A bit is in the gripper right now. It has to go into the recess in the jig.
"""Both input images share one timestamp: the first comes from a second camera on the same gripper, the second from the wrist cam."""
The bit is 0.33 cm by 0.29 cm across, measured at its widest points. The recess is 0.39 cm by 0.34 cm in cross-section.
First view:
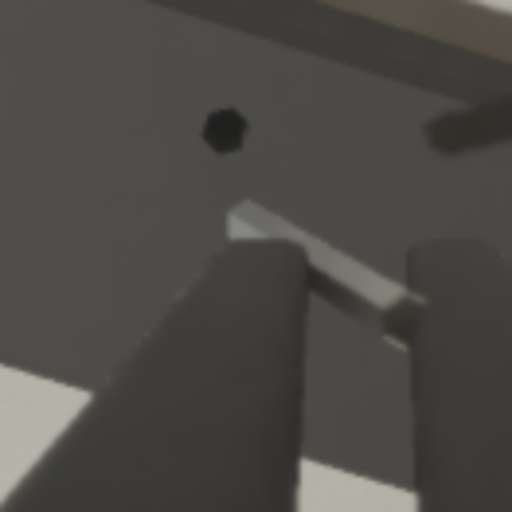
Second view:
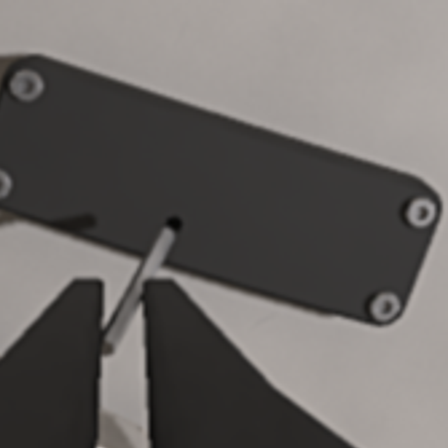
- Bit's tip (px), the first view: (247, 222)
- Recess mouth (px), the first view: (226, 131)
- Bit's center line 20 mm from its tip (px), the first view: (314, 263)
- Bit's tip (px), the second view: (165, 234)
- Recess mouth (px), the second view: (174, 224)
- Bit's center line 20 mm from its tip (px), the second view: (139, 283)
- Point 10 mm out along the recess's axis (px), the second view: (174, 237)
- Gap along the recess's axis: 15.6 mm
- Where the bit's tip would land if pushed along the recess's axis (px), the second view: (165, 214)
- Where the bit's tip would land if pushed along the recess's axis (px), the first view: (247, 156)
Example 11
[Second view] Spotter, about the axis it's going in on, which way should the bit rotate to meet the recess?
Clockwise
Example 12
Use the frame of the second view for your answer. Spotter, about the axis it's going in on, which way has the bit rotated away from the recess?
Counterclockwise
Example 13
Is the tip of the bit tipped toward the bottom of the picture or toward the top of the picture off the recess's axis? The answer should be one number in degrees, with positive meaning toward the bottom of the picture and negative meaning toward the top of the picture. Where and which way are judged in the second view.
-10.5
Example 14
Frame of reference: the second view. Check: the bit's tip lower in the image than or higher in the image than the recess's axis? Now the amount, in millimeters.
2.0 mm higher
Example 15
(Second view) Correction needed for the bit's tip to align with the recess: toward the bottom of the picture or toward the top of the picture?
Down
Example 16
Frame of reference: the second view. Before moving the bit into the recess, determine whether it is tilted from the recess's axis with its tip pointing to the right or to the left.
Right
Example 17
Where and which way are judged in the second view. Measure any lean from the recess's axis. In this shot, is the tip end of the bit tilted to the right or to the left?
It's tilted to the right.
